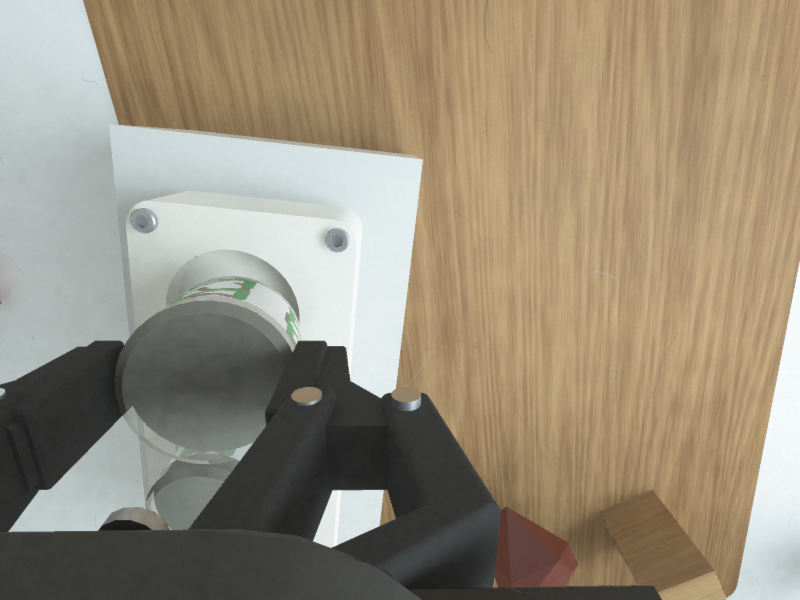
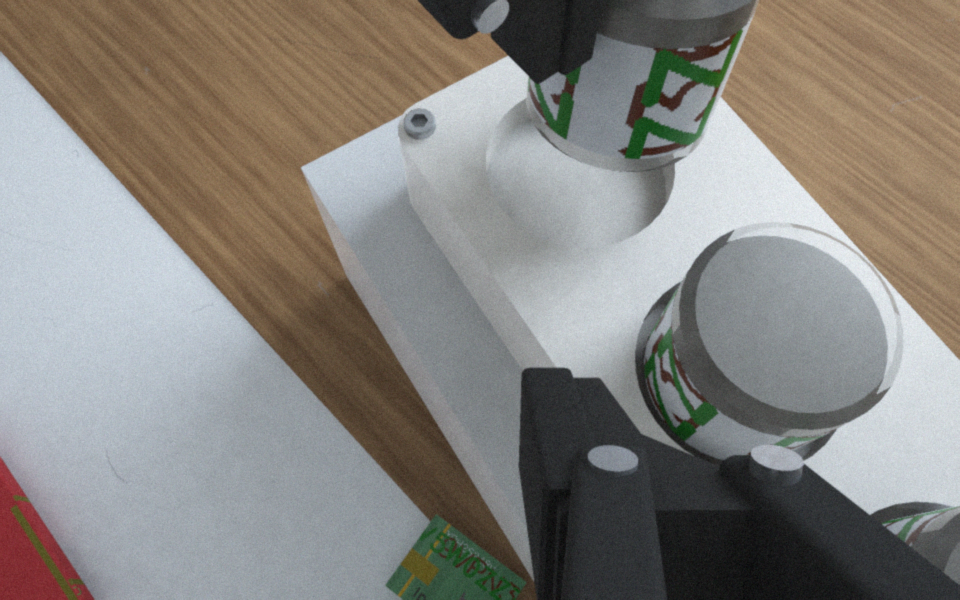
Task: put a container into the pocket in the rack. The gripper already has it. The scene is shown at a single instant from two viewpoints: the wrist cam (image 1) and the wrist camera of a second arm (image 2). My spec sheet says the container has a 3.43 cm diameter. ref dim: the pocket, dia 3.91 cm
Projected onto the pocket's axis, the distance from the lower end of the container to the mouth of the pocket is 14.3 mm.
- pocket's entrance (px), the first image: [233, 314]
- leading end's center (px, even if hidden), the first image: [236, 338]
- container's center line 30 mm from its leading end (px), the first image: [213, 379]
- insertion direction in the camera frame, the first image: [-0.02, -0.33, 0.94]
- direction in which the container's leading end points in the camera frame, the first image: [-0.20, -0.20, 0.96]
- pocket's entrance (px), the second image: [580, 162]
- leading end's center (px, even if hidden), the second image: [614, 112]
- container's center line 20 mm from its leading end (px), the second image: [638, 22]
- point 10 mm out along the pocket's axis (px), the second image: [586, 134]
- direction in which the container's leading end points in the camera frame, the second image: [-0.05, 0.55, 0.83]
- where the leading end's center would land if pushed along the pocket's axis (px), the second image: [603, 154]
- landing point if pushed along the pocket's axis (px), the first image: [251, 318]

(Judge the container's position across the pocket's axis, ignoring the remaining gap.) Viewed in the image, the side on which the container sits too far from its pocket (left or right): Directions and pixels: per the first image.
Right

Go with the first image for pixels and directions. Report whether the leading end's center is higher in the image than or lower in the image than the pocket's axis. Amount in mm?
lower, 2 mm

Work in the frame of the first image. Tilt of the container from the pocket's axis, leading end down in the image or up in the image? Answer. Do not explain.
down

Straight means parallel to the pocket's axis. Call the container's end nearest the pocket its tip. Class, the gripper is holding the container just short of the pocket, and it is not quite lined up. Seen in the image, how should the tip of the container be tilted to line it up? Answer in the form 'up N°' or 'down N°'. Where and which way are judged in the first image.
up 7°

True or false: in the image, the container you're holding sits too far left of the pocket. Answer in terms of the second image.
False

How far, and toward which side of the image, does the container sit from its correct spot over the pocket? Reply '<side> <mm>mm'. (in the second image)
right 4mm
